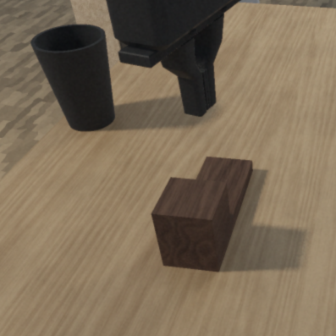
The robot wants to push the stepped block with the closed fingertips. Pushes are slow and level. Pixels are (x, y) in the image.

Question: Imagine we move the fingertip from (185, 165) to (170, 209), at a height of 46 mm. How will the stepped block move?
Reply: It slides, and turns counterclockwise by about 30° (seen from above).
